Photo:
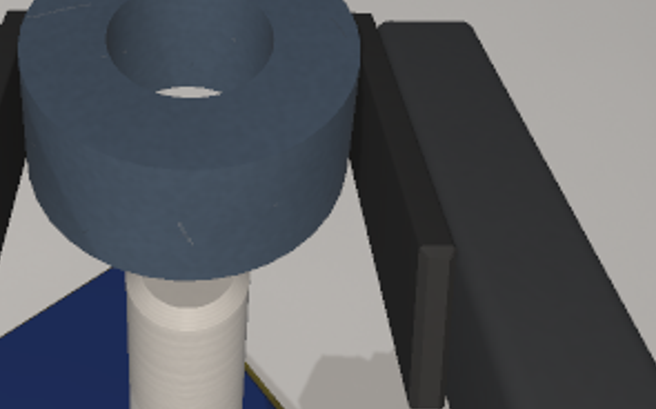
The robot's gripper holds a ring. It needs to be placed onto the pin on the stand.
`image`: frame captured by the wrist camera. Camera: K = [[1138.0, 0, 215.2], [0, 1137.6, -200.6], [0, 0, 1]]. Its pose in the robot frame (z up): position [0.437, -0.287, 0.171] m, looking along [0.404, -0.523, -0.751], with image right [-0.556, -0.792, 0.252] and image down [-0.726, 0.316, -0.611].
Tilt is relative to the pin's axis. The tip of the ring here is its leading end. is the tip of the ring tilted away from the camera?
no
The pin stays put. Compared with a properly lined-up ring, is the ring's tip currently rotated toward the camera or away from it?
The tip is rotated 2° toward the camera.
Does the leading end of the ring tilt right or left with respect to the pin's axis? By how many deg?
0°
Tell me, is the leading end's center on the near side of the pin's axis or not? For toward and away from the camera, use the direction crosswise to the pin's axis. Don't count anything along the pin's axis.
Yes
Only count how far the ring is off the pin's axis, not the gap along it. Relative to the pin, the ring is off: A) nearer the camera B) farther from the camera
A
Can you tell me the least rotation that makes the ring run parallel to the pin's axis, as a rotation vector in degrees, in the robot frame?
[-1, -1, 1]
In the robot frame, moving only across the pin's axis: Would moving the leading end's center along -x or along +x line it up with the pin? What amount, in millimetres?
2 mm +x
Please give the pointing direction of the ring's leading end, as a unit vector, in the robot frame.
[-0.40, 0.03, -0.92]
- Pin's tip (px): (188, 264)
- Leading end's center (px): (187, 144)
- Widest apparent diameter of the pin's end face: 96 px
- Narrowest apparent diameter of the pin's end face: 84 px
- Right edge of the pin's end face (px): (236, 264)
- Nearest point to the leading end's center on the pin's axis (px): (189, 115)
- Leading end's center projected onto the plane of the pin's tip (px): (186, 293)
